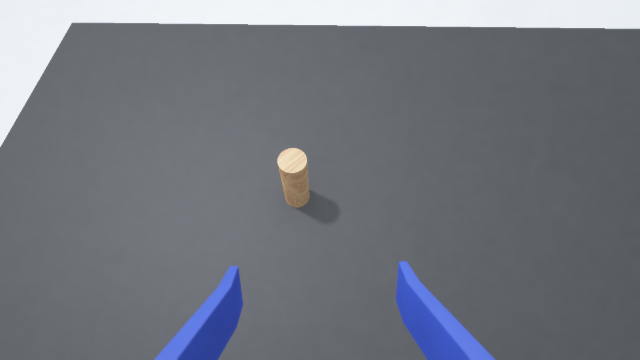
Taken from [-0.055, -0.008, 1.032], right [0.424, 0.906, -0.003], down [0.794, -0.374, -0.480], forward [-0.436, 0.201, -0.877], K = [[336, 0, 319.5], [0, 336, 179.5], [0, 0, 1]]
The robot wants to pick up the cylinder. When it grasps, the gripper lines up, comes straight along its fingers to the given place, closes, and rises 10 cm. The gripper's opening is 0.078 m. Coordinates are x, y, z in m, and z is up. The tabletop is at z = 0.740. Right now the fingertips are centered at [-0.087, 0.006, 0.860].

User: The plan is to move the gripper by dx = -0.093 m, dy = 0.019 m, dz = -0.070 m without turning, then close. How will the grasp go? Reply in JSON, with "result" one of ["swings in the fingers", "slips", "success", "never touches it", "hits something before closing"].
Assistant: {"result": "slips"}

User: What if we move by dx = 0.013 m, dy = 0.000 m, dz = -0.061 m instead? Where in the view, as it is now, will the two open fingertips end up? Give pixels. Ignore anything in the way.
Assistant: [267, 324] and [389, 321]

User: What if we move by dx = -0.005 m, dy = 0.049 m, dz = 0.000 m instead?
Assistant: [325, 237] and [471, 233]

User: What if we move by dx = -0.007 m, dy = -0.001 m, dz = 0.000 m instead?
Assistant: [233, 274] and [387, 270]

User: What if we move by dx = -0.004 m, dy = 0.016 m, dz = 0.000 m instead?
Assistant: [267, 266] and [419, 262]
